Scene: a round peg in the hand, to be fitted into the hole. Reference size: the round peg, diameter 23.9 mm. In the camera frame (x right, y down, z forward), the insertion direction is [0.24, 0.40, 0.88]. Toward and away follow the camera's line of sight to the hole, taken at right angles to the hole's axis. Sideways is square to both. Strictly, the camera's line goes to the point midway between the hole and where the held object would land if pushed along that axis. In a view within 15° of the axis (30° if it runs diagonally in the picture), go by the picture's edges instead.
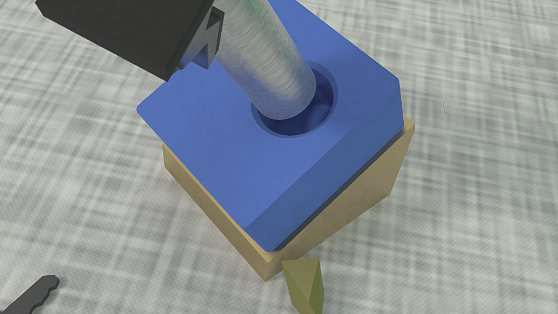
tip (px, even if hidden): (287, 92)
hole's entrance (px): (293, 97)
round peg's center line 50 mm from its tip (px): (225, 10)
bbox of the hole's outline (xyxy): [255, 64, 332, 133]
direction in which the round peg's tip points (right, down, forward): [0.37, 0.38, 0.85]
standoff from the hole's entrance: 4 mm
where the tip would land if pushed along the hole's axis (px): (289, 97)
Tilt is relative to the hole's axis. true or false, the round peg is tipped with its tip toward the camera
true
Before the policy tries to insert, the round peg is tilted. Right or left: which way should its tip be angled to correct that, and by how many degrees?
Left, 7.3 degrees
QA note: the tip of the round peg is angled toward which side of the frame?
Right
